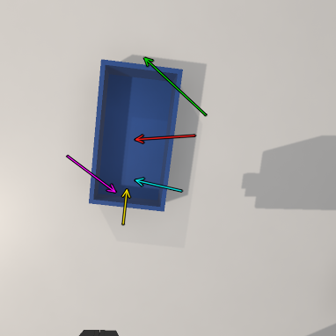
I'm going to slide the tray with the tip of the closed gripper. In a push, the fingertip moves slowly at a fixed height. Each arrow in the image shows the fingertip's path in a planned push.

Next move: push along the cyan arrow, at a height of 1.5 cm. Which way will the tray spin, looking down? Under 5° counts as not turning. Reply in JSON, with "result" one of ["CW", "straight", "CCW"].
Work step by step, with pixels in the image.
The push goes from (181, 190) to (135, 180).
In the image, it goes mostly left.
The center of mass is at (134, 139).
The push's line passes below the center of mass.
Pushing left, below the center of mass, turns it clockwise.
Answer: {"result": "CW"}
